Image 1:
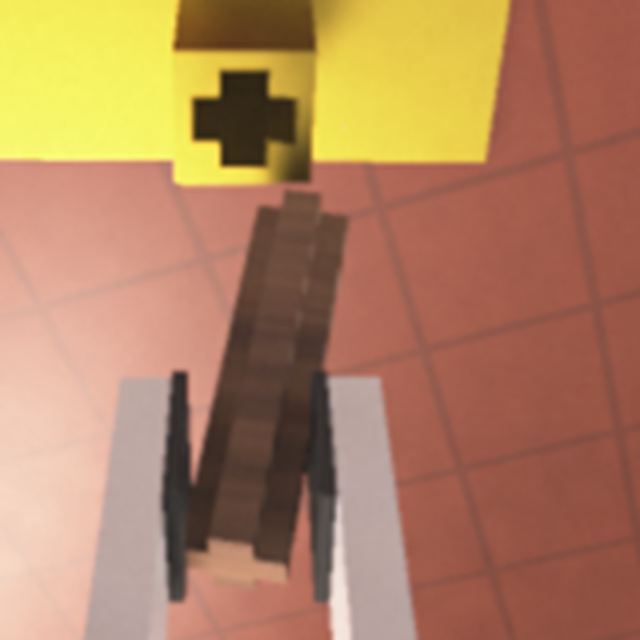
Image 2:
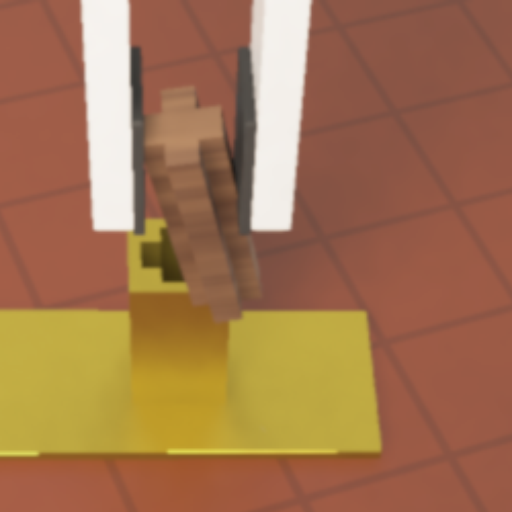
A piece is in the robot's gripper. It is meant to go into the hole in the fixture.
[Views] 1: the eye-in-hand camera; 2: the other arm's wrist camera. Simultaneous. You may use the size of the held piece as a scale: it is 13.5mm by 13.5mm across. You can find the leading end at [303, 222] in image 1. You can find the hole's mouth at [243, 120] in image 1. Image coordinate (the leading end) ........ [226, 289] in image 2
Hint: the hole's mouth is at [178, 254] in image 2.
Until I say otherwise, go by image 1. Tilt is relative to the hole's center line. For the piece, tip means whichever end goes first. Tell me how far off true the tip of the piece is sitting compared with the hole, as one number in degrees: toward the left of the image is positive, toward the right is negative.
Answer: -11°
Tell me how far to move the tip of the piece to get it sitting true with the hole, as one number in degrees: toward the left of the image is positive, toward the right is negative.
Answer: 11°
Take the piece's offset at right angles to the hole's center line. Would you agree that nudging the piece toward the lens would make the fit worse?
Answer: No
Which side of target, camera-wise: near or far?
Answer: Far.
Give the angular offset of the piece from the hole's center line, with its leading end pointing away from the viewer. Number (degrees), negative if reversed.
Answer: -18
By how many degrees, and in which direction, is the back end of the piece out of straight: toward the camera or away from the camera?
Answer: 18°, away from the camera
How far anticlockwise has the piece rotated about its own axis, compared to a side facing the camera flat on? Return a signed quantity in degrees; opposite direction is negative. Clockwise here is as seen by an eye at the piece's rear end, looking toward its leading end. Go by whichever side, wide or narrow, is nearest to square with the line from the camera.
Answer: 7
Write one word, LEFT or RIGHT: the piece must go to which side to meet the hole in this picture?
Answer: LEFT
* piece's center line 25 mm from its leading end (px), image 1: [275, 359]
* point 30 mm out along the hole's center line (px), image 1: [243, 228]
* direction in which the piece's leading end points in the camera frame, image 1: [0.18, -0.84, 0.52]
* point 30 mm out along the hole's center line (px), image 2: [180, 131]
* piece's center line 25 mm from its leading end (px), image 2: [208, 224]
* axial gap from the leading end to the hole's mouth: 4.6 mm
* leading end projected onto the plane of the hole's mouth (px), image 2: [225, 306]
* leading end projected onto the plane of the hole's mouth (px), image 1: [301, 206]
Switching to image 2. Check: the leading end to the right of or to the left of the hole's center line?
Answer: right
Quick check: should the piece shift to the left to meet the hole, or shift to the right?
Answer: It should shift to the left.
